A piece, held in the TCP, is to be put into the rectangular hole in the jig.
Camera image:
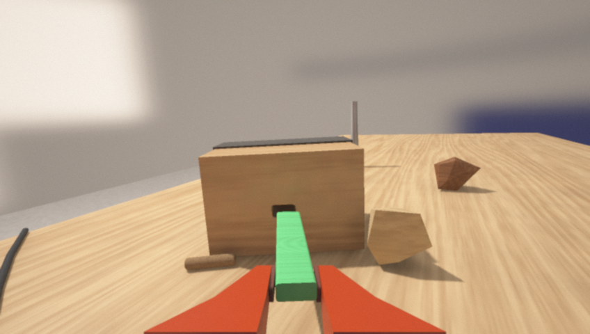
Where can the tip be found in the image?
(288, 217)

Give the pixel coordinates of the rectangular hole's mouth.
(283, 211)

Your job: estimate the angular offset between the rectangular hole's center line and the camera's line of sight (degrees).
19.8°

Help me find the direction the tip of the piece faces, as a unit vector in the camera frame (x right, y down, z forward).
[-0.06, -0.15, 0.99]

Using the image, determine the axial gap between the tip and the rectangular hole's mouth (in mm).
17 mm

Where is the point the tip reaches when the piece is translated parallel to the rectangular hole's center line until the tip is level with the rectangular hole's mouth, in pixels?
(288, 208)

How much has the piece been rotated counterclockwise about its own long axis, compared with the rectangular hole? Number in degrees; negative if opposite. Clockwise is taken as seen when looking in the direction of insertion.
-2.8

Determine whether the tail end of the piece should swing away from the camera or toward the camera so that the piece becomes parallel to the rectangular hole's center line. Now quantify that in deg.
away, 2.3°

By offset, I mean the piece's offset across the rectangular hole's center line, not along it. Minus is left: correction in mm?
-4 mm

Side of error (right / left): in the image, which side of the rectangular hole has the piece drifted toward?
Right

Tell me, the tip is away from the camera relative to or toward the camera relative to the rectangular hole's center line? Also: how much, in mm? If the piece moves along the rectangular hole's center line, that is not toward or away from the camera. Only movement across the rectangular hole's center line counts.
toward, 2 mm

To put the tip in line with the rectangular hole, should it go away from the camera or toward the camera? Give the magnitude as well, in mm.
away, 2 mm

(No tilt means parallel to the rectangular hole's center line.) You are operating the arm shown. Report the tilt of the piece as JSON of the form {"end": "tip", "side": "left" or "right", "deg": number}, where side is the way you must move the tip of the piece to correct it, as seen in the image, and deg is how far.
{"end": "tip", "side": "right", "deg": 2.1}

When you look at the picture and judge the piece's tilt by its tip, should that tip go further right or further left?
The tip should go further right.
